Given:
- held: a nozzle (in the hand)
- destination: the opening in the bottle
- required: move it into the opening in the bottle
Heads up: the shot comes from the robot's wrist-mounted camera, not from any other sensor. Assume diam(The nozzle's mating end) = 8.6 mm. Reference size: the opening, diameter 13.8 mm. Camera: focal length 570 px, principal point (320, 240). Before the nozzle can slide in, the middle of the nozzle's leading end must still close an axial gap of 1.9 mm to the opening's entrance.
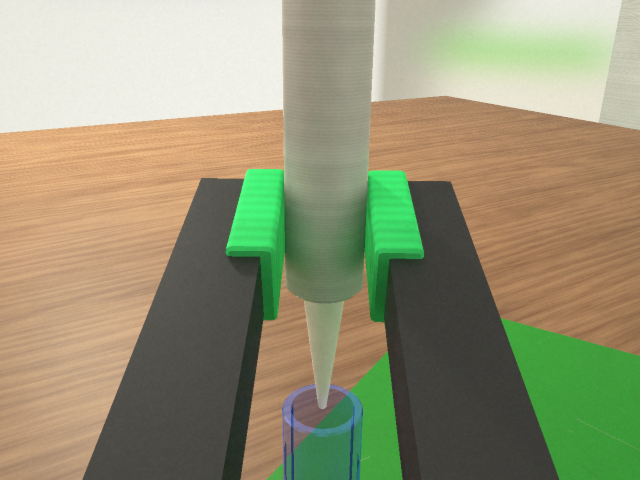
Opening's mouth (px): (322, 407)
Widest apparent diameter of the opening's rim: 64 px
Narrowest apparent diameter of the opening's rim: 41 px
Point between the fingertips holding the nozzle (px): (325, 202)
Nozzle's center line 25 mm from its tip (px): (323, 301)
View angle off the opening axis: 52°
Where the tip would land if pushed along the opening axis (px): (322, 413)
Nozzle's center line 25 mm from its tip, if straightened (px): (323, 301)
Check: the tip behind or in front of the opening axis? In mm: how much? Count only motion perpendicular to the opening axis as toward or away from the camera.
2.1 mm in front
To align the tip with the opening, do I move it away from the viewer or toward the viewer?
Away
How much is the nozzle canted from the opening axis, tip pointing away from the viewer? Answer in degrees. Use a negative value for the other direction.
0
